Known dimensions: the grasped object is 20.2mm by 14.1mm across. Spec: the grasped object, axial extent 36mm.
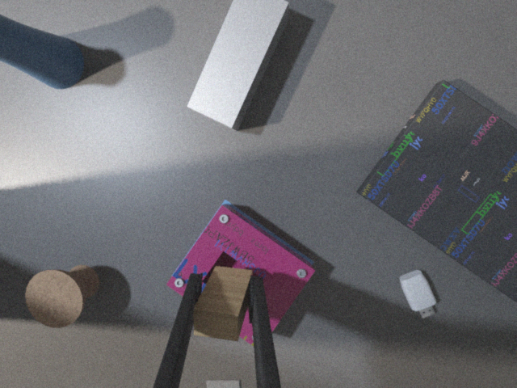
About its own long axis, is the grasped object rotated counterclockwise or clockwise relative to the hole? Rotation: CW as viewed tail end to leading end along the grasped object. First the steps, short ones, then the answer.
Across its leading end, its midline runs from (215, 277) to (252, 281)
Matched to the hole, that would run from (218, 268) to (249, 289)
So it's rolled about 31° counterclockwise
So: Counterclockwise
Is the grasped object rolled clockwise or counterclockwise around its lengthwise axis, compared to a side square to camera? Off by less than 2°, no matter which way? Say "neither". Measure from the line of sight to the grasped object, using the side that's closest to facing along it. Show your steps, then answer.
Across its leading end, its midline runs from (215, 277) to (252, 281)
Square to the camera, that would run from (216, 272) to (251, 286)
So it's rolled about 18° counterclockwise
So: Counterclockwise
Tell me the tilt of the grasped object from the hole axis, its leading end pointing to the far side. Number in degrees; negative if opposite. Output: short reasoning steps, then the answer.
Leading end at (233, 279)
30 mm back along its center line: (219, 316)
If it were straight, that would be at (227, 298)
The difference has a component of 21.5 px to the far side
At about 2.2 px/mm, that's 21.5 / 2.2 = 9.8 mm
Its tail end leans asin(9.8 / 30) = 19° that way, so its leading end points to the near side
So: -19
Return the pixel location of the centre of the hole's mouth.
(232, 280)
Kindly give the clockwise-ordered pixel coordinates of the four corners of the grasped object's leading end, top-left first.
(215, 265), (252, 270), (251, 292), (216, 288)
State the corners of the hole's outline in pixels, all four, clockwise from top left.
(223, 250), (262, 278), (241, 309), (201, 281)
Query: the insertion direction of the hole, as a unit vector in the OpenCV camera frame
[0.01, 0.00, 1.00]
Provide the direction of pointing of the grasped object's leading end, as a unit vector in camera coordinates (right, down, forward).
[0.15, -0.29, 0.94]
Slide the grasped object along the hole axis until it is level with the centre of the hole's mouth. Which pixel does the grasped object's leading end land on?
(234, 276)
